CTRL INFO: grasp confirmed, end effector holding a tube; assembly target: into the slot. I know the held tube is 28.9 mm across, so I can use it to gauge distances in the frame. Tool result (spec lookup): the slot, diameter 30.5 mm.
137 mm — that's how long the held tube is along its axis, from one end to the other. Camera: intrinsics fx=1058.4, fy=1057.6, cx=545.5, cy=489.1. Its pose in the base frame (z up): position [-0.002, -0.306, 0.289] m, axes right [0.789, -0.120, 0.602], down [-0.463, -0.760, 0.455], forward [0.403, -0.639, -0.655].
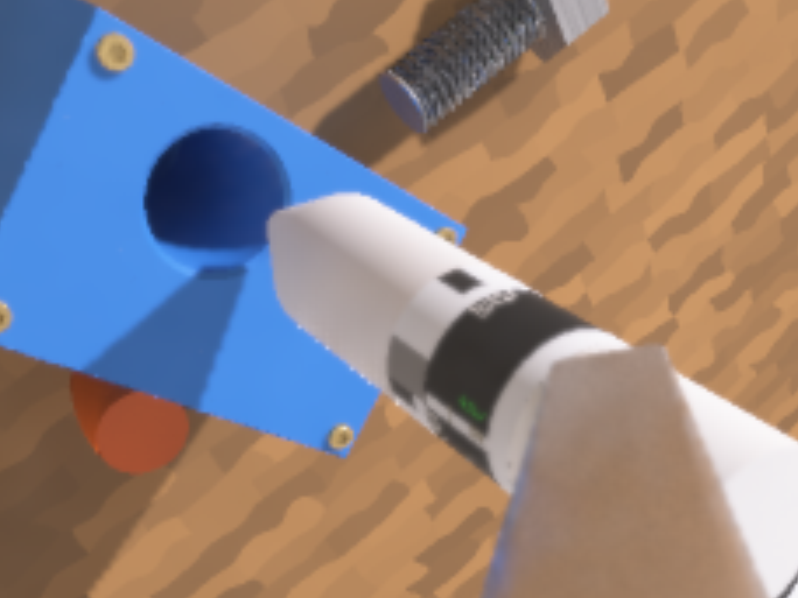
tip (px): (283, 226)
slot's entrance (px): (219, 204)
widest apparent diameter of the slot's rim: 144 px
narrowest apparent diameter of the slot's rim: 138 px
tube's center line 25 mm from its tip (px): (338, 264)
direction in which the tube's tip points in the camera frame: [-0.61, -0.46, 0.65]
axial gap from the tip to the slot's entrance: 0.0078 m
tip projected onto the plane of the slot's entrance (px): (267, 216)
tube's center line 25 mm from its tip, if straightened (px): (338, 263)

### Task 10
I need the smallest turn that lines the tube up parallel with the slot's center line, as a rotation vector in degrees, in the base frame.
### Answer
[-1, 0, 0]

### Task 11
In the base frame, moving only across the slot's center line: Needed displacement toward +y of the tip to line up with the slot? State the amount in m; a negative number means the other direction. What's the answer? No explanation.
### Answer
0.0063

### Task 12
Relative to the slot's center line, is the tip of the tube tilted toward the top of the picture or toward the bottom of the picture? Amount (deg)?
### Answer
up, 1°

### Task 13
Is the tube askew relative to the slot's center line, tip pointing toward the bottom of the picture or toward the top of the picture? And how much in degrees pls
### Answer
up, 1°

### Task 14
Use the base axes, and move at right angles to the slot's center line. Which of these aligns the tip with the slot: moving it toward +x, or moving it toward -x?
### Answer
-x

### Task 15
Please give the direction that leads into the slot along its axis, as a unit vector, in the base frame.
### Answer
[0.00, 0.00, -1.00]

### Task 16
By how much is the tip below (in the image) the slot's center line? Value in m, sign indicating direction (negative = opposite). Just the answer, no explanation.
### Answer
0.0048

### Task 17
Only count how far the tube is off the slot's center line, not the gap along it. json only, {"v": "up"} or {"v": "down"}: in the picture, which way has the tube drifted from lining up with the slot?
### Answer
{"v": "down"}
